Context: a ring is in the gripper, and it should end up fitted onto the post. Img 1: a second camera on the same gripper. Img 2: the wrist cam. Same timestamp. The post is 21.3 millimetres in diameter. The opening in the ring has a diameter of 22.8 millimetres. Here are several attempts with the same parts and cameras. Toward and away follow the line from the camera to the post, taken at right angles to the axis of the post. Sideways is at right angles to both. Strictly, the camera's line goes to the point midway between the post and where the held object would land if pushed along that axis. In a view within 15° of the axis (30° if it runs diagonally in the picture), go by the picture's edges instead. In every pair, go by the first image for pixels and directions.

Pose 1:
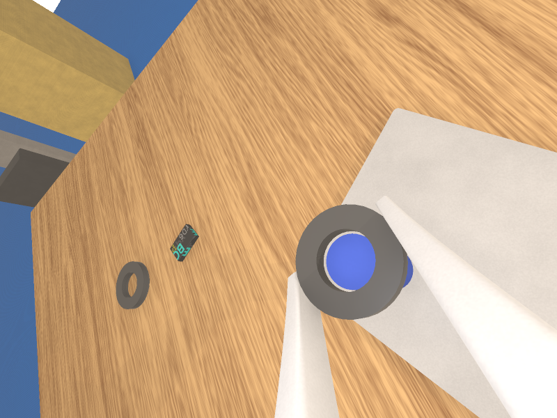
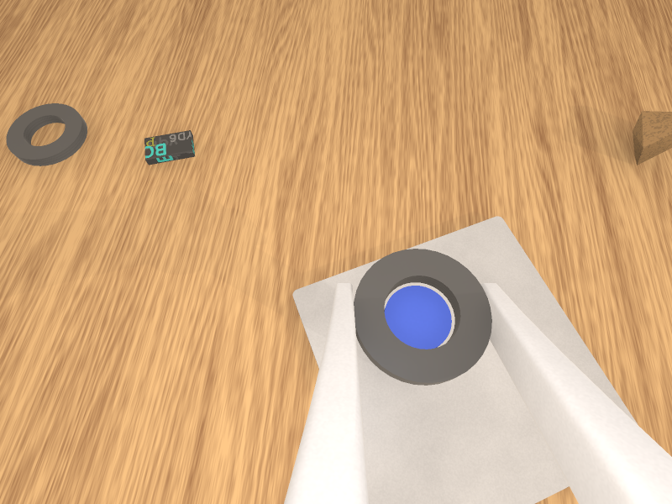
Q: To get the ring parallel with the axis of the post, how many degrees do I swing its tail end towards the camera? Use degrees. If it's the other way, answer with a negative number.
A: 0.0
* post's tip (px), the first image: (351,261)

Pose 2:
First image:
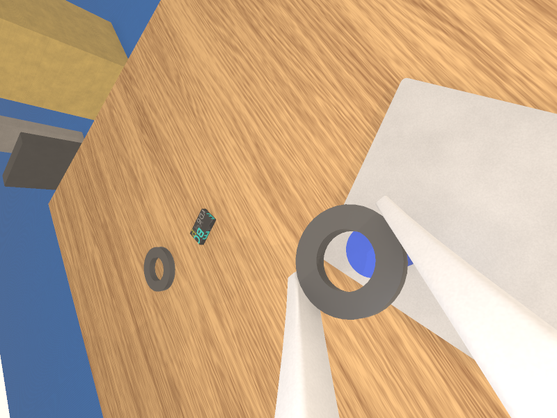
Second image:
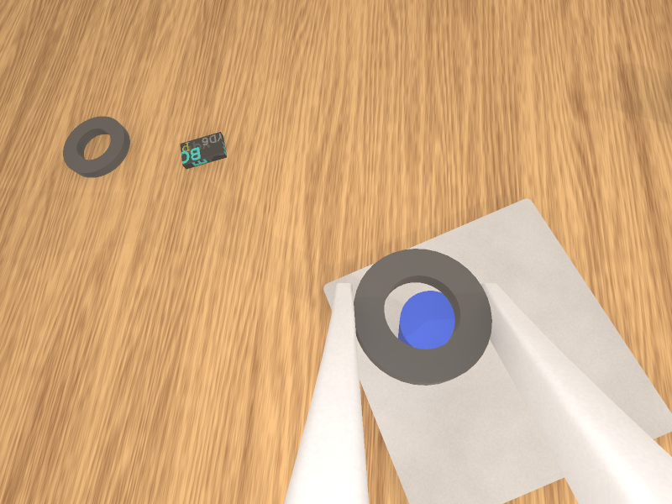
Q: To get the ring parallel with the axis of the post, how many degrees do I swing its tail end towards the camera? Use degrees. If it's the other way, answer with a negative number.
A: -4.3
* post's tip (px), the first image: (370,251)

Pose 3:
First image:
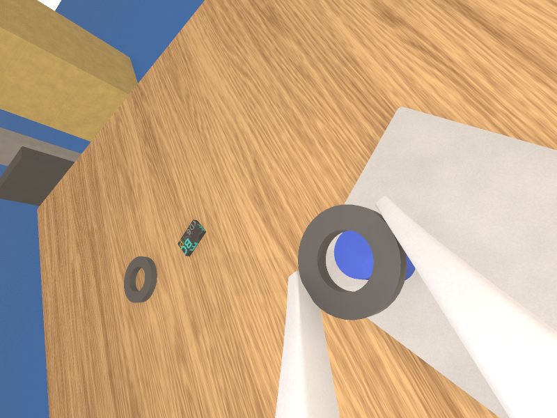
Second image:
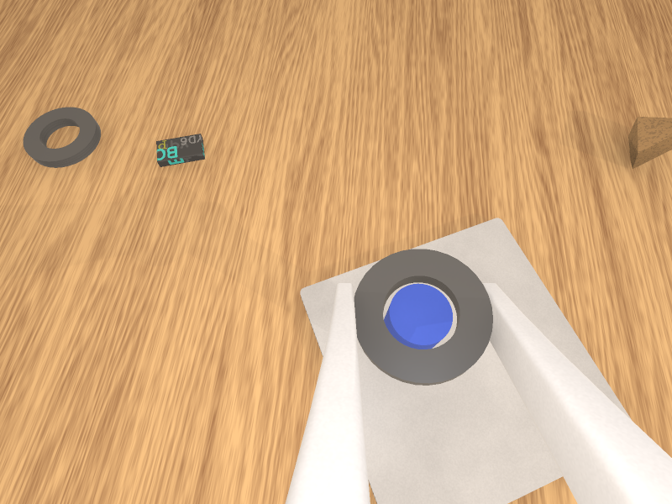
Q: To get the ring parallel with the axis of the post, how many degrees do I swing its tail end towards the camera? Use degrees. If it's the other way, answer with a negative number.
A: 4.6
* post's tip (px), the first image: (358,252)

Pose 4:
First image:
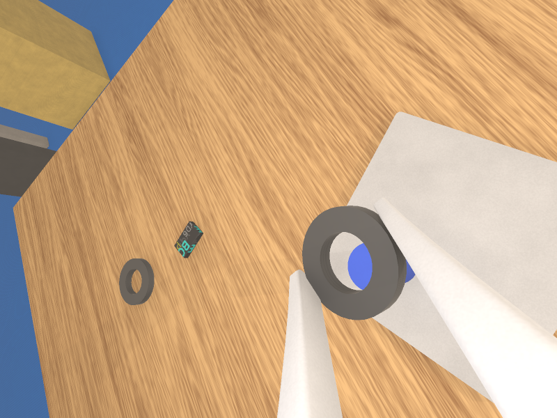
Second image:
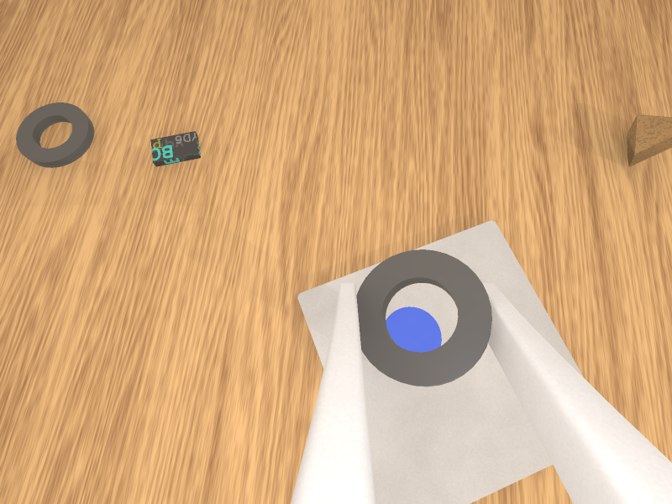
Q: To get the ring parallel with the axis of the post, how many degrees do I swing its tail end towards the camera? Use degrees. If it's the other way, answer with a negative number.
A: 17.1
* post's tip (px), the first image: (372,267)

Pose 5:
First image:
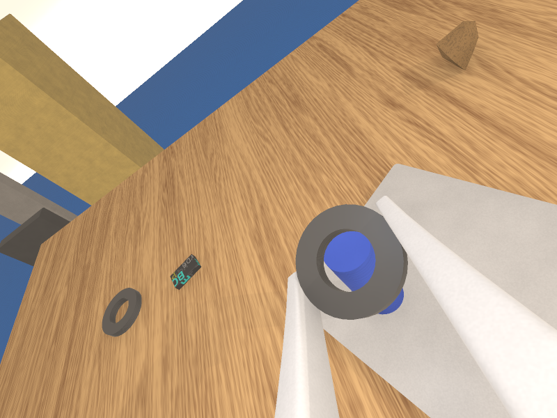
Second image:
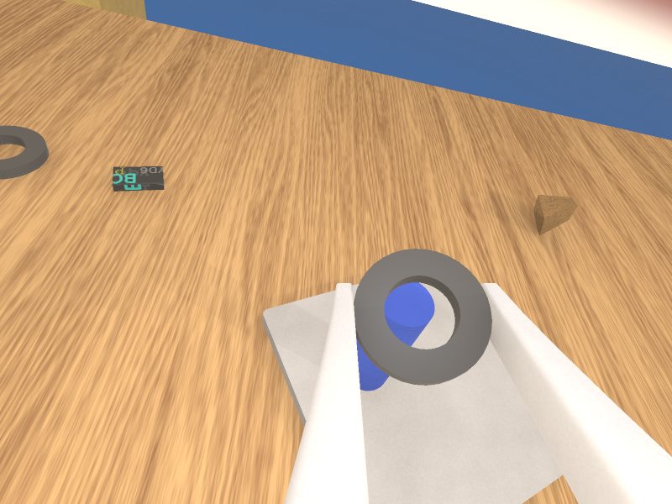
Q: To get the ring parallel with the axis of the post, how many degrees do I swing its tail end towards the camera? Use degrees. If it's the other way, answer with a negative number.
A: -15.5
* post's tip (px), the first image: (345,248)
